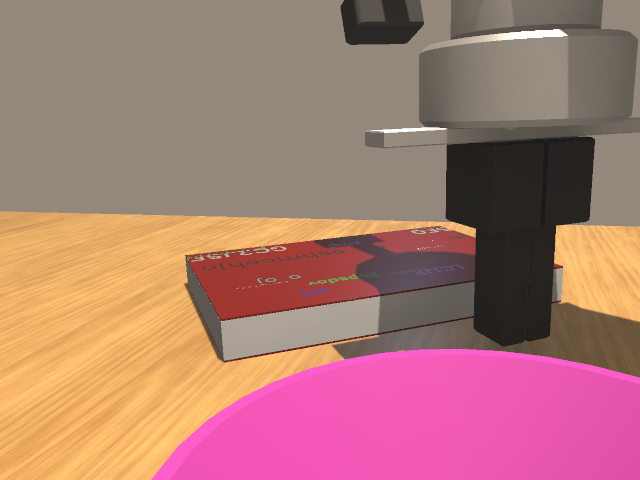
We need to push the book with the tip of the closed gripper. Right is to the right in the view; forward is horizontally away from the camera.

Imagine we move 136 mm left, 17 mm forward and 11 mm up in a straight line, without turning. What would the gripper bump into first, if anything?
The book
